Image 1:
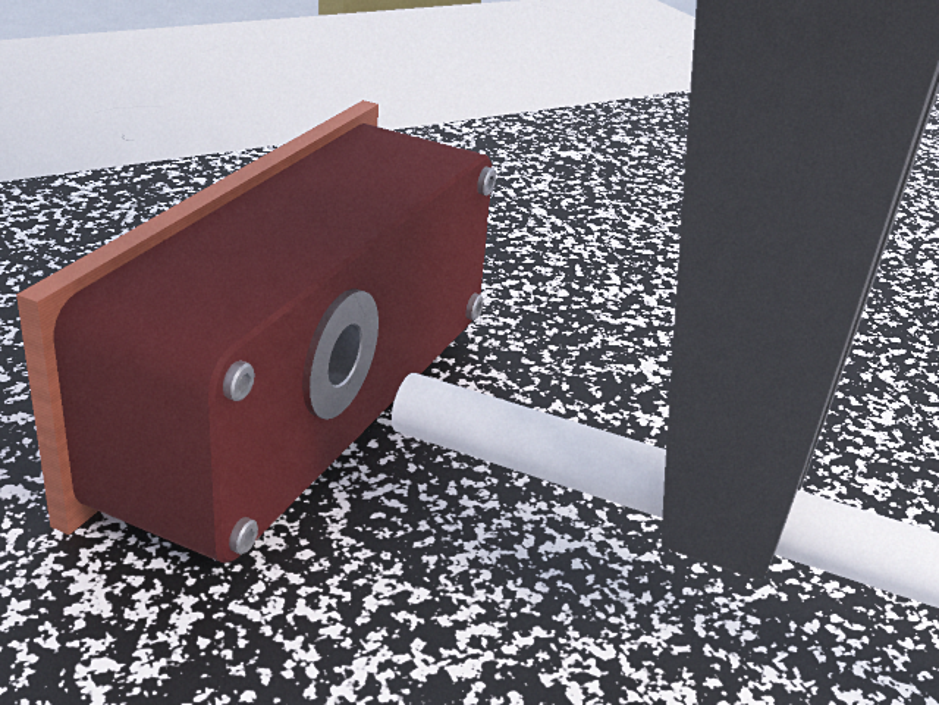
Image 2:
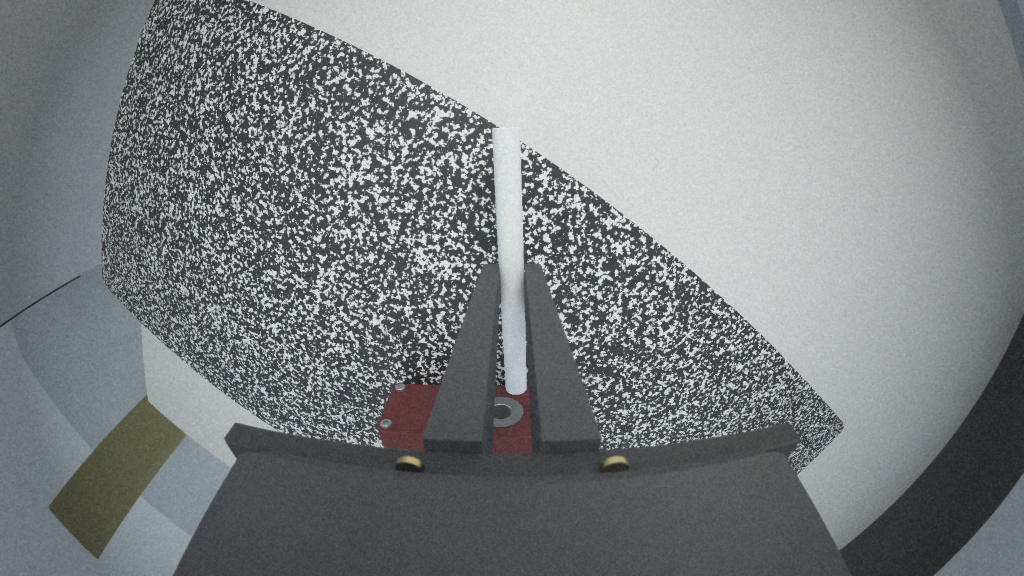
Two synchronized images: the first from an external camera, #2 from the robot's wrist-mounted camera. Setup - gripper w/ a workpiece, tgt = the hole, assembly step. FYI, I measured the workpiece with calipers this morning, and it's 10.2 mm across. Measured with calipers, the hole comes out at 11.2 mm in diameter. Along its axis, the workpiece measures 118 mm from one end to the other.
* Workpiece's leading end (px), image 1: (405, 402)
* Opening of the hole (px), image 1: (345, 355)
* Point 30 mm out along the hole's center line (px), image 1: (500, 407)
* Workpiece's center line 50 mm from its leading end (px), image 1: (699, 494)
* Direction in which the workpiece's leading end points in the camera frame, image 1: [-0.91, -0.27, 0.32]
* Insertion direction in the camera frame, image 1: [-0.90, -0.29, 0.33]
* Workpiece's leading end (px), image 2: (516, 387)
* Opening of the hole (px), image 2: (500, 411)
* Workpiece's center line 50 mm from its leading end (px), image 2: (512, 295)
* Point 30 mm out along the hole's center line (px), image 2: (498, 364)
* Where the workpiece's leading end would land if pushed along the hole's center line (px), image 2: (516, 412)
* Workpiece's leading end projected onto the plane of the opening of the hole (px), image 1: (321, 373)

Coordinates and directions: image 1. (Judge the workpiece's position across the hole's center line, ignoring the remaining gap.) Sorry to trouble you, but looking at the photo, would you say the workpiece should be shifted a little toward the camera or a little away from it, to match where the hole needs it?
away

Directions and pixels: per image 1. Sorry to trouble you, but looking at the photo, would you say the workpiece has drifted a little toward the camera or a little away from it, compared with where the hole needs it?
toward

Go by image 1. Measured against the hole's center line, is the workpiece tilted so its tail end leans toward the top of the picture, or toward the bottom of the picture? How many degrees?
Up, 1°

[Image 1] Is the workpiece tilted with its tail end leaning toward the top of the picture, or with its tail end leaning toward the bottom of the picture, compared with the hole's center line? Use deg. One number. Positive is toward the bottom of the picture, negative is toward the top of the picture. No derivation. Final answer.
-1
